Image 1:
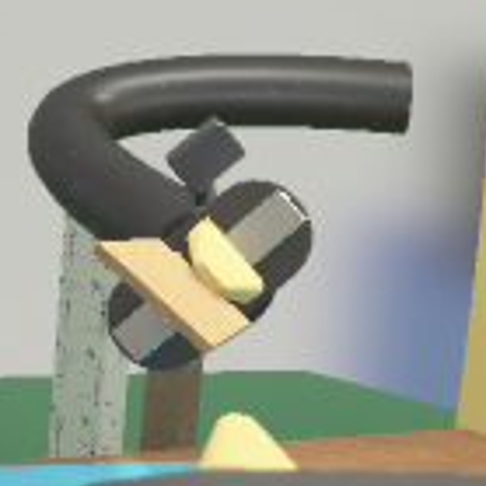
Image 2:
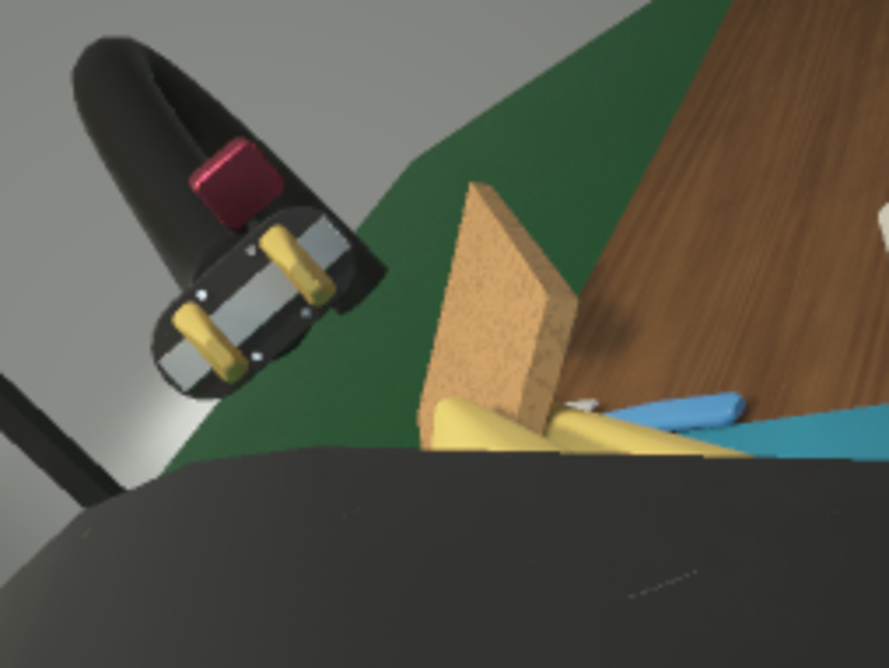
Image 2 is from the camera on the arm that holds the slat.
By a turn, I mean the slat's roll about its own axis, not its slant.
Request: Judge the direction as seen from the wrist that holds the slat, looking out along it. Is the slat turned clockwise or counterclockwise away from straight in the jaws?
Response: clockwise

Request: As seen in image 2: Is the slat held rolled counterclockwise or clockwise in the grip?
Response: clockwise

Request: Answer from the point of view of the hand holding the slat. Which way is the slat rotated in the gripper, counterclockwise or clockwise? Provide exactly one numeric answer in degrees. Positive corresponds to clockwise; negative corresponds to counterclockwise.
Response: 7.7
